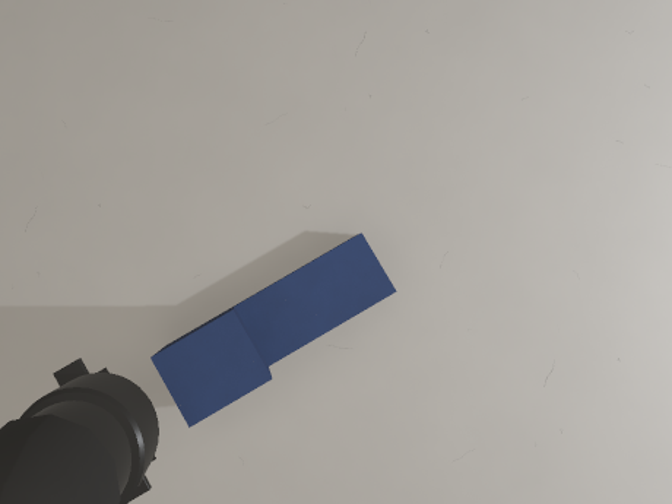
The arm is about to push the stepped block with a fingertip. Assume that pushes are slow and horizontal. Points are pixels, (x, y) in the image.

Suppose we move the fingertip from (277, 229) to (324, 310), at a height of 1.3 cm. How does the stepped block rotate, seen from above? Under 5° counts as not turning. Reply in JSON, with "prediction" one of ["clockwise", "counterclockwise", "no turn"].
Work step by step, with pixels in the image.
In the image, it goes mostly down.
The center of mass is at (246, 340).
The push's line passes right of the center of mass.
Pushing down, right of the center of mass, turns it clockwise.
Answer: {"prediction": "clockwise"}
